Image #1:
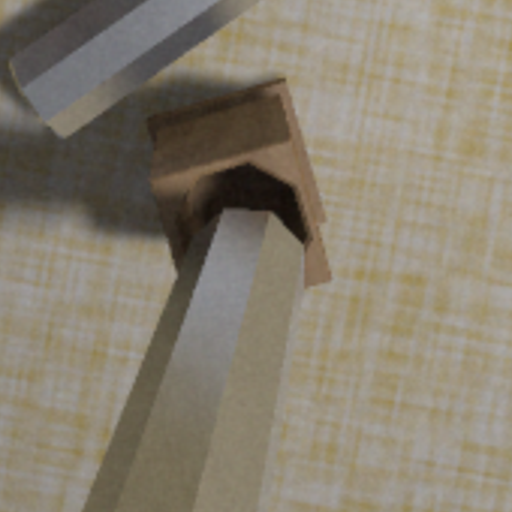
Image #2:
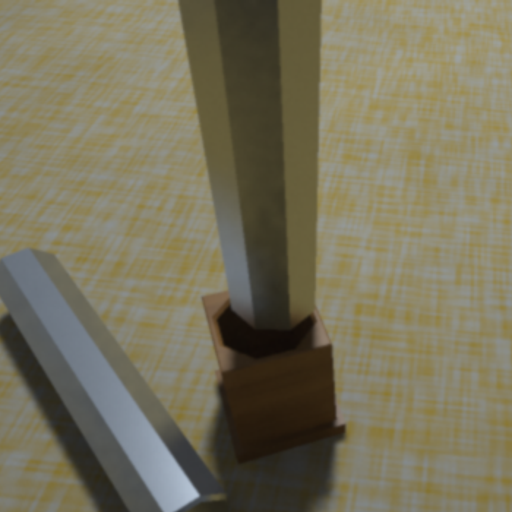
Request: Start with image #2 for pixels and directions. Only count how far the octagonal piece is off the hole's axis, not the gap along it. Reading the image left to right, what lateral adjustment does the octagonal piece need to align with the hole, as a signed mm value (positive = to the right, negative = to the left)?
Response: -3.2 mm
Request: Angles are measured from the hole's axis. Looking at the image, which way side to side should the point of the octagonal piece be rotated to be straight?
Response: Right
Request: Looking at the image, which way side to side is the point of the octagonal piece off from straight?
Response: Left
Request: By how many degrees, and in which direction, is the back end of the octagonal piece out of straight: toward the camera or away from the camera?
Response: 10°, toward the camera
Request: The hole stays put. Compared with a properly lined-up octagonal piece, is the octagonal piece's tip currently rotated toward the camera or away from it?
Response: The tip is rotated 10° away from the camera.
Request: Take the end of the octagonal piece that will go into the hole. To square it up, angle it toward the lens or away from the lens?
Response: Toward the lens
